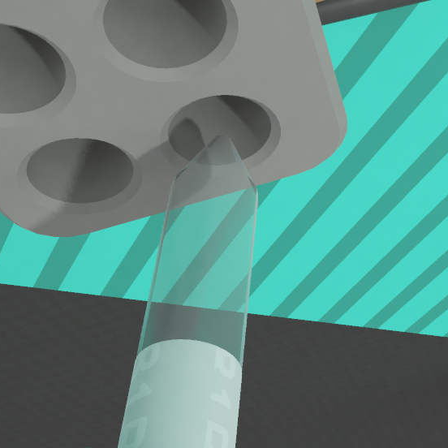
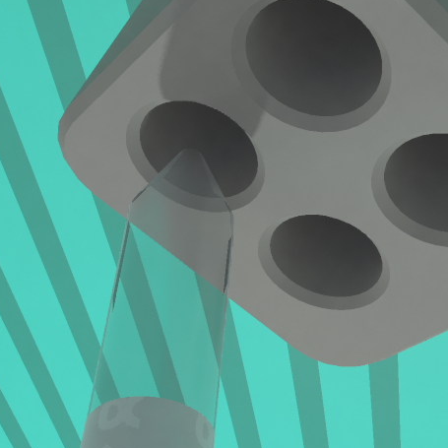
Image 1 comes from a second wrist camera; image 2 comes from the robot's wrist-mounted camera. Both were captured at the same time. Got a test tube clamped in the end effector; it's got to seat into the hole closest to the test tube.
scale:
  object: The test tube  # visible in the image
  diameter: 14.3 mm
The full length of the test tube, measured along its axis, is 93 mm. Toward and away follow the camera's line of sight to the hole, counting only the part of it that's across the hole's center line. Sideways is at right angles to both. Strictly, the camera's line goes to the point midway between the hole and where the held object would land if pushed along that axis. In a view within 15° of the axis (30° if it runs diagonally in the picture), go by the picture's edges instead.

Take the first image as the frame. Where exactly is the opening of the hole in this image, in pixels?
(221, 138)
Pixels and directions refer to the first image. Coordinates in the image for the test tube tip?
(222, 142)
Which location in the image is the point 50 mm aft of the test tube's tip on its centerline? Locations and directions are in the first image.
(185, 391)
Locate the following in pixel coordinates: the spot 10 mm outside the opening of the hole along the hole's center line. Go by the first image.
(228, 182)
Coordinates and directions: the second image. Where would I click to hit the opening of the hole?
(194, 158)
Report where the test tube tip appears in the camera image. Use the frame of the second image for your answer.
(190, 158)
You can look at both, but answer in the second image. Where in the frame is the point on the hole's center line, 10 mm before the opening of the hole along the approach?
(170, 204)
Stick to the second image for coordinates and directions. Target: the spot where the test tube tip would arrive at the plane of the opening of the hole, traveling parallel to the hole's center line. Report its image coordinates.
(192, 155)
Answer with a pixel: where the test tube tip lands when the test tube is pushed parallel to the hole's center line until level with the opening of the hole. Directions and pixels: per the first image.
(221, 140)
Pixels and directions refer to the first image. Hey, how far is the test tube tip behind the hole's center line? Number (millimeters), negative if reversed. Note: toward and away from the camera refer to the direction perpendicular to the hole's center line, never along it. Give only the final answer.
0.6
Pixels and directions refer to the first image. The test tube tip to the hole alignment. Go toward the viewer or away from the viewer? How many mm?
Toward, 0.6 mm
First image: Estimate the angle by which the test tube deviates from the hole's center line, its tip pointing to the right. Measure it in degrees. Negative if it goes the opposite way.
11
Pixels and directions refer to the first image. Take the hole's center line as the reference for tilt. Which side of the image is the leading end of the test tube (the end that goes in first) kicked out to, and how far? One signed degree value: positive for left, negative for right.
-11°
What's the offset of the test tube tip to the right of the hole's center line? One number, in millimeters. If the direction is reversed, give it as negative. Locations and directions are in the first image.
0.1
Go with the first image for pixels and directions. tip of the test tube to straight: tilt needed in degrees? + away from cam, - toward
-8°
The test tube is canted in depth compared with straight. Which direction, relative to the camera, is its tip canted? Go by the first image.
Away from the camera
